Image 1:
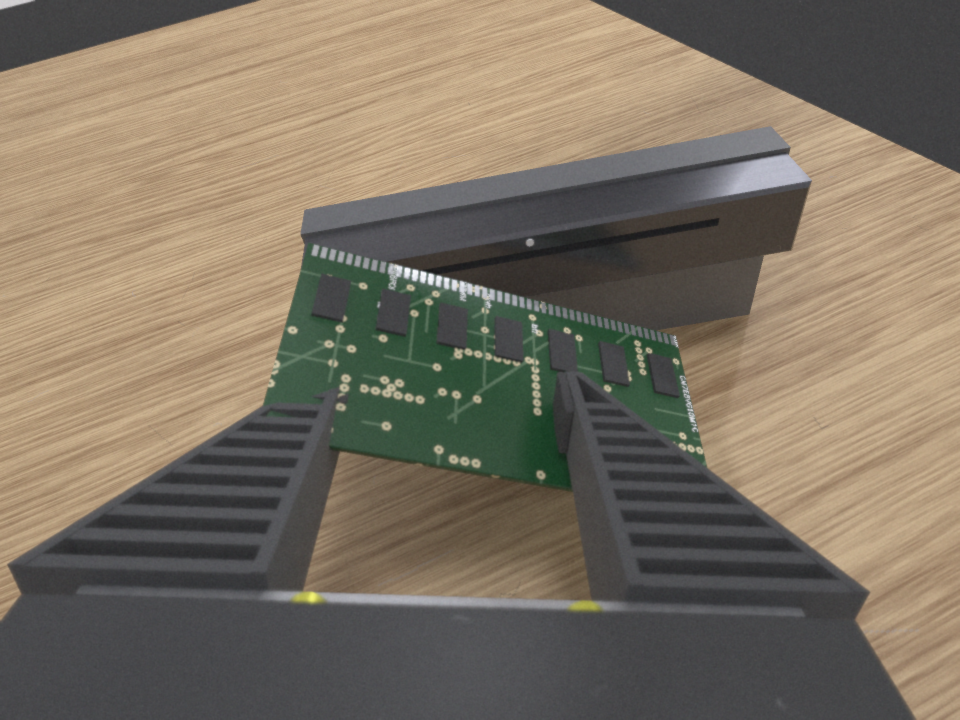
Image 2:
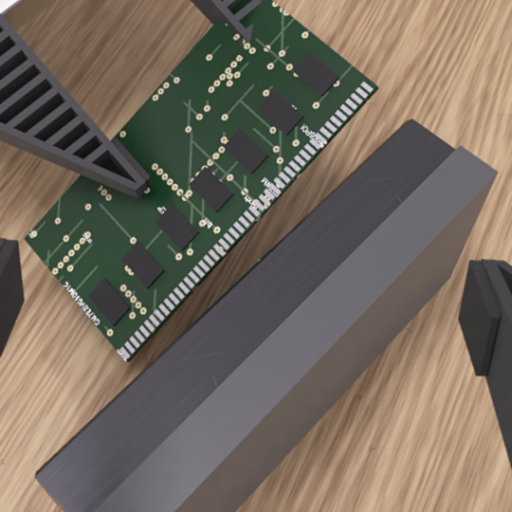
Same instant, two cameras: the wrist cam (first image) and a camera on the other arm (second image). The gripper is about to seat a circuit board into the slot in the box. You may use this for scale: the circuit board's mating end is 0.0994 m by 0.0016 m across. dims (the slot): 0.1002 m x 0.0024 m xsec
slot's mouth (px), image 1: [531, 254]
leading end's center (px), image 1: [504, 294]
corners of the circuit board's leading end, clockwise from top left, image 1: [319, 244], [667, 332], [663, 336], [318, 249]
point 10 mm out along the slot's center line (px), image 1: [537, 278]
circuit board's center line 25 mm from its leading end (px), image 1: [506, 371]
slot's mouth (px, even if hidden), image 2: [259, 269]
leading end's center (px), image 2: [251, 227]
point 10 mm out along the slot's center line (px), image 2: [231, 246]
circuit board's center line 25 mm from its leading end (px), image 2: [194, 170]
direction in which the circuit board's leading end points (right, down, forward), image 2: [0.65, 0.64, -0.42]
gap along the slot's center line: 11.2 mm
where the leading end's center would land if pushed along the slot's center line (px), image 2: [282, 252]
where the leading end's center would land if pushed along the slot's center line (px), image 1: [499, 267]

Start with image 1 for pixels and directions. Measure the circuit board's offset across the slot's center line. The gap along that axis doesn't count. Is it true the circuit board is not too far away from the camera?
No

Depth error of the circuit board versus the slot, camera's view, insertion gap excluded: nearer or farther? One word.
farther

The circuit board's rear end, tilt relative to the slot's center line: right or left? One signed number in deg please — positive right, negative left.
-8

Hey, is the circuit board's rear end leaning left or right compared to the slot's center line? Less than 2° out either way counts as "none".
left

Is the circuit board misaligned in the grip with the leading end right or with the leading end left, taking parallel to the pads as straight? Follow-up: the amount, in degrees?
0°

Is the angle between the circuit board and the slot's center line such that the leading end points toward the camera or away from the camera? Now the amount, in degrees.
4° toward

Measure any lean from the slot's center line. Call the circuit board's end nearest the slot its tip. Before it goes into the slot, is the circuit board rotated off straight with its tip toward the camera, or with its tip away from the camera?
It's rotated with its tip toward the camera.

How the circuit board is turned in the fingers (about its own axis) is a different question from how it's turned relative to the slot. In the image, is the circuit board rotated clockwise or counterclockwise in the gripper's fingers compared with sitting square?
clockwise

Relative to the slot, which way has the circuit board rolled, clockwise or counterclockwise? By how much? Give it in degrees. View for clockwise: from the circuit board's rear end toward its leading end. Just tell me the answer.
26° clockwise

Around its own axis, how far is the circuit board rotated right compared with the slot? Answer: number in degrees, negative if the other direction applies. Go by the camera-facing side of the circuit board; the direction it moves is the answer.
26

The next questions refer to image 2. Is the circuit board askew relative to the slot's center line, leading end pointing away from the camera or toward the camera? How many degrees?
7° toward

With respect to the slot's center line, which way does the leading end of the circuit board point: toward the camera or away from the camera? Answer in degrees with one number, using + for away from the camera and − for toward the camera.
-7

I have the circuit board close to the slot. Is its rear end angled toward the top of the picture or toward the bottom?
Top

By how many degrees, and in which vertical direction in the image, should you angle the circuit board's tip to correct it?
5° up
